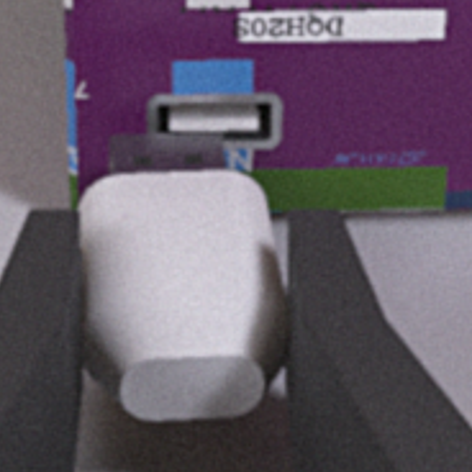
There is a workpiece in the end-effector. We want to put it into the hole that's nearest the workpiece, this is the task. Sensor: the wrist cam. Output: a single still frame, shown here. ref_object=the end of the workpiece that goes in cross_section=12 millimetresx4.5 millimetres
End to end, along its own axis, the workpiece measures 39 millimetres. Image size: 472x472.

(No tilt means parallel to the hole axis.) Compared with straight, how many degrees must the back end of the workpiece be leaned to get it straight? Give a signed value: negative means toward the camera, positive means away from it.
+2°
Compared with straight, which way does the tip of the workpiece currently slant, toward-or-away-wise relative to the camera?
Away from the camera
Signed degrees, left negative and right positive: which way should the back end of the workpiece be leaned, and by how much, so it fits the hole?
-3°
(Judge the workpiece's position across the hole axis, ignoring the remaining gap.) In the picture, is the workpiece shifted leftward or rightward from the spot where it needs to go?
It's shifted leftward.
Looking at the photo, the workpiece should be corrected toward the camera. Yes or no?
Yes
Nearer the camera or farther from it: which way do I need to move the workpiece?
Nearer the camera.
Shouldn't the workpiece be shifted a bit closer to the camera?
Yes
